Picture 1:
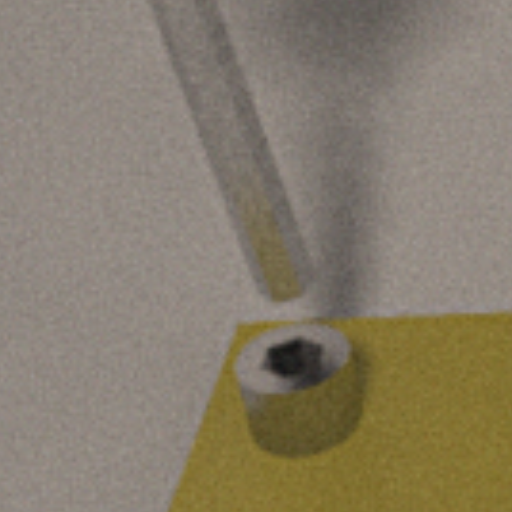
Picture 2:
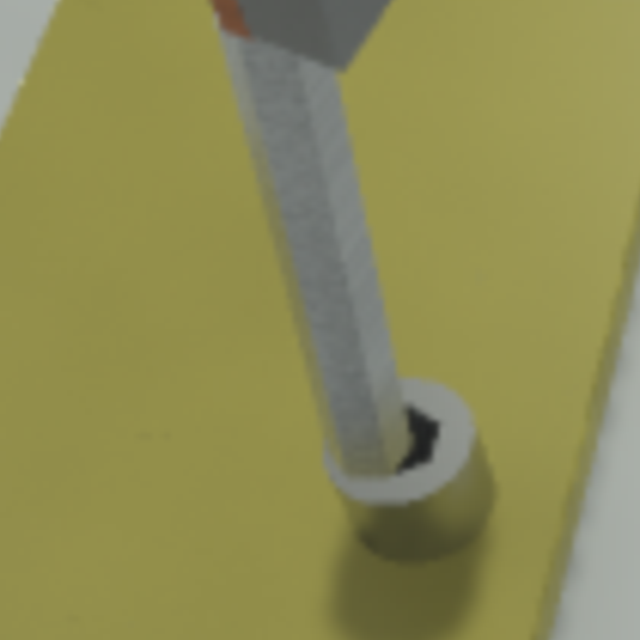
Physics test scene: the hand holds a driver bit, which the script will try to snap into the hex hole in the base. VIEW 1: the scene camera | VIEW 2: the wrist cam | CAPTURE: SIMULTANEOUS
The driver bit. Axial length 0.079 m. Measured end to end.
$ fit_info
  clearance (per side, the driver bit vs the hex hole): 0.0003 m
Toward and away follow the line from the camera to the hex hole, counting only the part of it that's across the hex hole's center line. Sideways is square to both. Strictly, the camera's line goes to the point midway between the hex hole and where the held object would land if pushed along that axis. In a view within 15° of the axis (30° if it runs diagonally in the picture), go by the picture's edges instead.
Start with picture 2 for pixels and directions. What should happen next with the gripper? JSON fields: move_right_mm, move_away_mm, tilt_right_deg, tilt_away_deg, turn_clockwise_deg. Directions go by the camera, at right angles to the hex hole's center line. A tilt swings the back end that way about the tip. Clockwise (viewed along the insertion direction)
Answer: {"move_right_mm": 2.2, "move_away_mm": 4.1, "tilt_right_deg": -5, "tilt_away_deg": 6, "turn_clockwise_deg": -17}
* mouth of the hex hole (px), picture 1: (292, 357)
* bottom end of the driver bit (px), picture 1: (289, 289)
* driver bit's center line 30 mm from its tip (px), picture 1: (198, 44)
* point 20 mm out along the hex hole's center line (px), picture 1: (256, 201)
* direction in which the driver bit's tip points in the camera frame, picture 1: [0.22, 0.86, 0.46]
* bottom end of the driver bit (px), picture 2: (370, 449)
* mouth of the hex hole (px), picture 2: (398, 440)
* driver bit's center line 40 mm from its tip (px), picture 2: (293, 120)
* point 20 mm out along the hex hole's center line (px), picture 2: (334, 283)
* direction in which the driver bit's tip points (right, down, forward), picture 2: [-0.05, 0.54, 0.84]
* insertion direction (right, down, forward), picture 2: [0.08, 0.59, 0.80]
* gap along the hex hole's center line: 5.5 mm
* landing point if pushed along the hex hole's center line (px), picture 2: (387, 490)
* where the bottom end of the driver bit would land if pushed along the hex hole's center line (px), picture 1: (298, 330)
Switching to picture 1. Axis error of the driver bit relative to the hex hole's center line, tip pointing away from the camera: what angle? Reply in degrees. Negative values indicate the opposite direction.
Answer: -5.0
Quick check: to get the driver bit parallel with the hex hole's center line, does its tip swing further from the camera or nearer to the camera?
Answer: further
